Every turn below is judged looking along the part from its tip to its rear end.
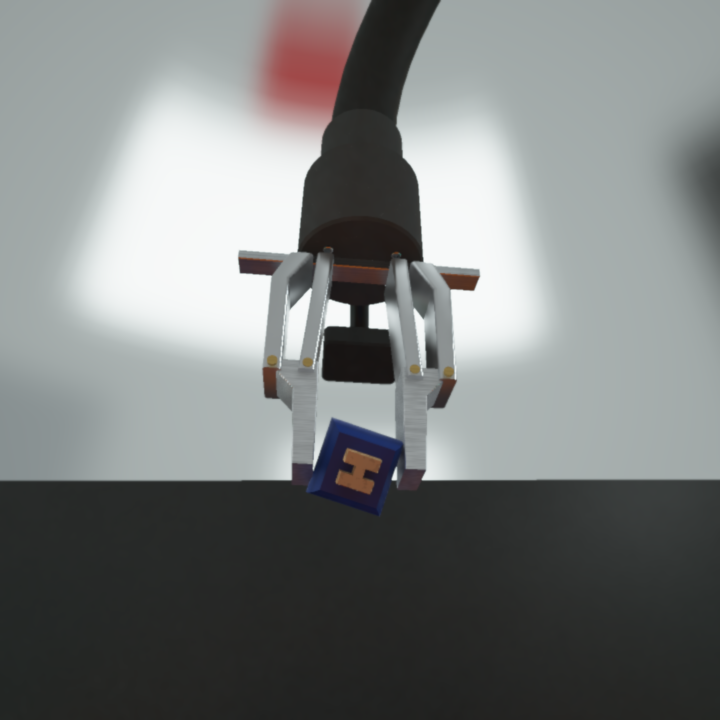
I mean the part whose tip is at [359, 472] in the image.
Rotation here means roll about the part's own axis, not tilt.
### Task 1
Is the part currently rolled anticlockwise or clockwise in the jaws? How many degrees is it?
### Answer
clockwise, 16 deg
